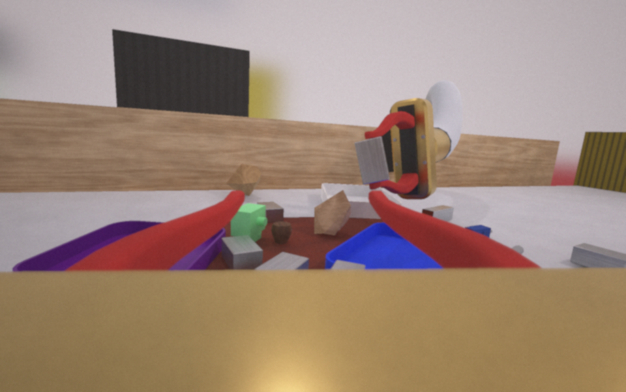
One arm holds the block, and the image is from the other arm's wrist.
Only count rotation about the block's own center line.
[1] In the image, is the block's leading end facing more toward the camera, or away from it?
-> toward

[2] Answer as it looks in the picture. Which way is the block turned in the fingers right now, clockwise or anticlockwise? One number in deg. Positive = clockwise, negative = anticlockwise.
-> -6

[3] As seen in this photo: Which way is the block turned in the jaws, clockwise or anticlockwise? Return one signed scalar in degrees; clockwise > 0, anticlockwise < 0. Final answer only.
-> -6
